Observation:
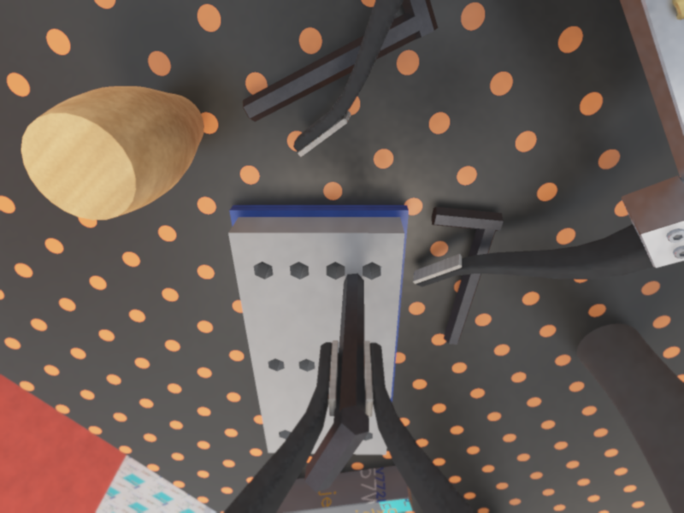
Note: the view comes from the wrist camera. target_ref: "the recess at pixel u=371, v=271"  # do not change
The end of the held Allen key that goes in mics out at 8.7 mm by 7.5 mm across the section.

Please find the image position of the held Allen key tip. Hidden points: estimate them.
(353, 280)
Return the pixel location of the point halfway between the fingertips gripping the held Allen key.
(350, 347)
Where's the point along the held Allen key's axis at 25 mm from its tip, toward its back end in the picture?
(352, 319)
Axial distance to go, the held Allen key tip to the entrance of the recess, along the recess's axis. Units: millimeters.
2.7 mm
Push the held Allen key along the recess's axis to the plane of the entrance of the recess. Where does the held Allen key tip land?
(353, 277)
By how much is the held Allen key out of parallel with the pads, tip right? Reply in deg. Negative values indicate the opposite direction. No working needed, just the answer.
1
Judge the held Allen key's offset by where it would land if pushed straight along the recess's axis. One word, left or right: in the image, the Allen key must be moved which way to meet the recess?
right
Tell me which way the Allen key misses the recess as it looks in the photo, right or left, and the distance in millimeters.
Left, 7.7 millimeters
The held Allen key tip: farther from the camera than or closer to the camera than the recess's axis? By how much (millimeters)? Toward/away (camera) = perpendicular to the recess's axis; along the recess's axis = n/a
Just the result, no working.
2.6 mm farther
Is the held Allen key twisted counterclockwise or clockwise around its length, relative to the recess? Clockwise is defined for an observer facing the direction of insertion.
Clockwise
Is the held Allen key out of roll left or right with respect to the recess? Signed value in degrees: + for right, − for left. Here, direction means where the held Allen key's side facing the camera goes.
22
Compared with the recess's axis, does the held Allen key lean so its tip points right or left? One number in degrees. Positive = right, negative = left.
1
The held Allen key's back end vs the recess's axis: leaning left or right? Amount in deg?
1 degree left
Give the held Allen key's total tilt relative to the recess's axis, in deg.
1
